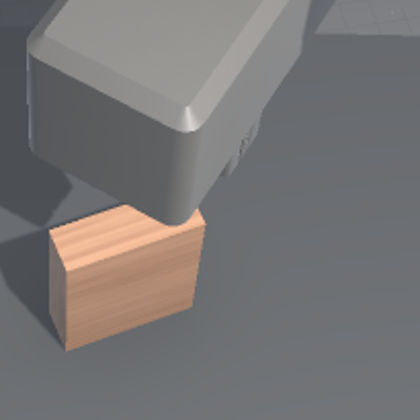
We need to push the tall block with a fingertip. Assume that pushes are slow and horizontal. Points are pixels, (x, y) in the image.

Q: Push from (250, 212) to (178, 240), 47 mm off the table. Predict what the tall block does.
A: It slides along with almost no turn.
